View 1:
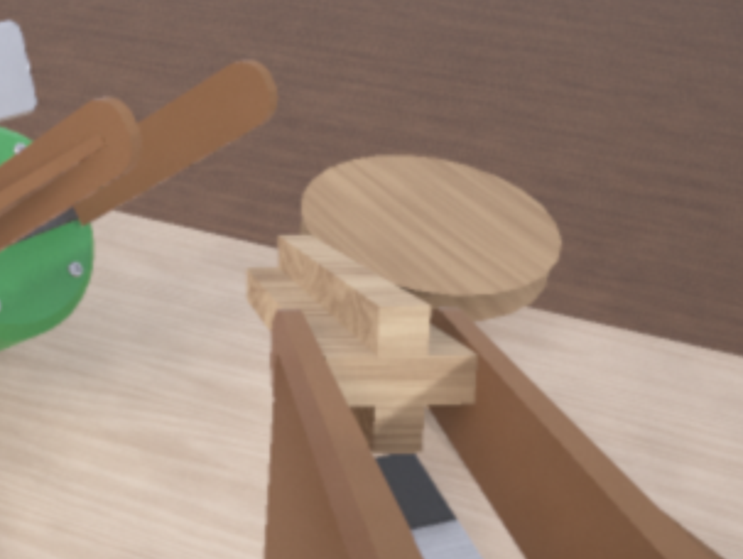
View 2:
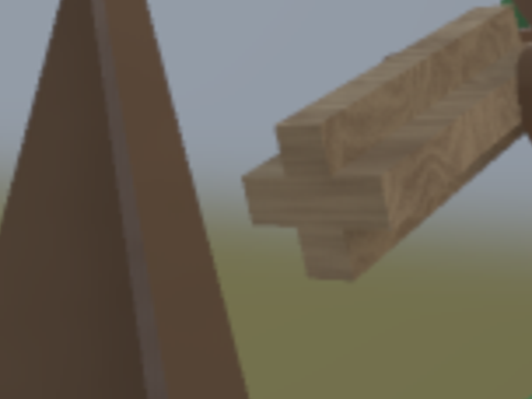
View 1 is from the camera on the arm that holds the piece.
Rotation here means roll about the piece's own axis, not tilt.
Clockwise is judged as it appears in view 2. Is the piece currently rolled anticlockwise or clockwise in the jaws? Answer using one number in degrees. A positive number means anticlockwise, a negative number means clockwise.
0

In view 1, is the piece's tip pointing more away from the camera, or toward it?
Away
